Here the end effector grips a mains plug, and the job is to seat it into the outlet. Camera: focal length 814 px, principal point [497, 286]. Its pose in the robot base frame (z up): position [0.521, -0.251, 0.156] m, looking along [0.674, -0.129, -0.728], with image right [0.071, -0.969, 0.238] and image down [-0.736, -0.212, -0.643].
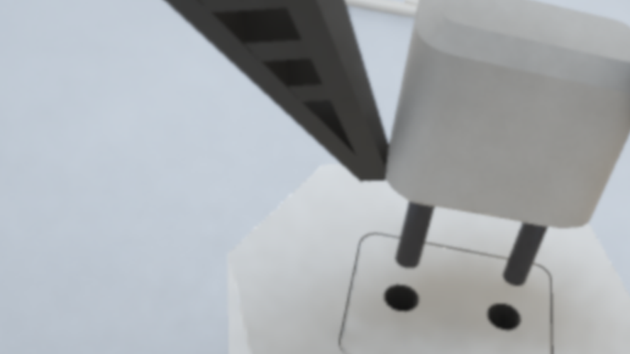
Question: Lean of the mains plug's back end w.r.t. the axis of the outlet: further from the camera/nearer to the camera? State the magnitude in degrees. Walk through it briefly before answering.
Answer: If it were straight, the mains plug would be seen about 44° from end-on
It's seen about 46° from end-on
Its back end leans 46 - 44 = 2° further from the camera, so its leading end points nearer to the camera
So: 2° further

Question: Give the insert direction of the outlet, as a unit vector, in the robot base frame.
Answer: [0.00, 0.00, -1.00]

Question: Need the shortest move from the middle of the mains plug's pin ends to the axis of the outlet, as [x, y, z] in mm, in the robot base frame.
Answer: [-0.8, -0.6, 0.0]

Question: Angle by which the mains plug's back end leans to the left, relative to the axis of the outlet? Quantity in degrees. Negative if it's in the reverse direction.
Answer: -1

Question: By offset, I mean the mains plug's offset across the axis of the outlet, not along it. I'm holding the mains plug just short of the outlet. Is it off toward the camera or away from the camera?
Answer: It's off away from the camera.

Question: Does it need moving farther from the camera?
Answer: No.

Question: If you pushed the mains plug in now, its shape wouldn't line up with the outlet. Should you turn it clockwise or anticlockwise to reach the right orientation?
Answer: Turn it clockwise.

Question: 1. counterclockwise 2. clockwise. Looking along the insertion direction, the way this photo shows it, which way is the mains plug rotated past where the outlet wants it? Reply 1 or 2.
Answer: 1

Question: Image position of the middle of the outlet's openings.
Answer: [453, 307]

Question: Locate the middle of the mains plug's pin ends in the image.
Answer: [461, 270]

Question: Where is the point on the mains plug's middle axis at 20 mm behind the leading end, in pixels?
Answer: [489, 182]

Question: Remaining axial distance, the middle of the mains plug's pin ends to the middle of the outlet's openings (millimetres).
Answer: 9.2 mm

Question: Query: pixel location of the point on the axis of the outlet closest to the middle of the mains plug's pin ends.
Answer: [463, 274]

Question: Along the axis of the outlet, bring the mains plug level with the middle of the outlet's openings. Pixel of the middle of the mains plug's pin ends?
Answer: [450, 303]
